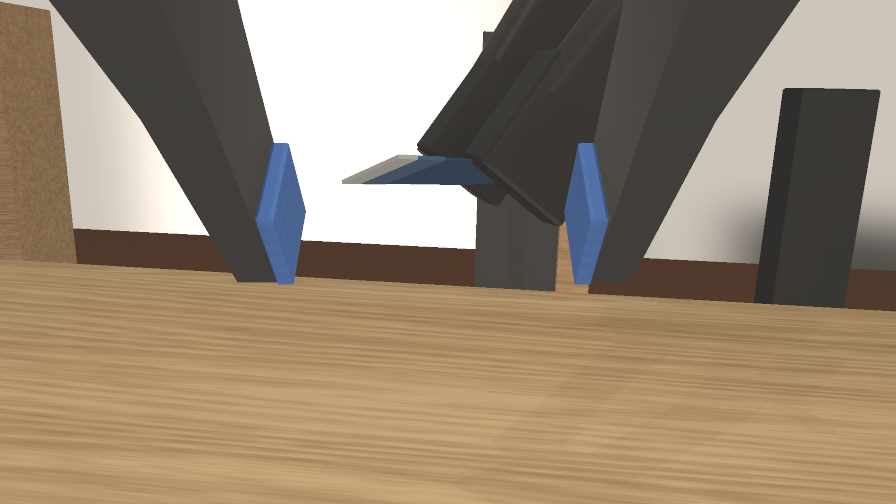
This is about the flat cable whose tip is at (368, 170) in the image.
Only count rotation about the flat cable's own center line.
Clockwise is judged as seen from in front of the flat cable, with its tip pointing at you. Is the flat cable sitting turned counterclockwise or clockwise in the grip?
counterclockwise
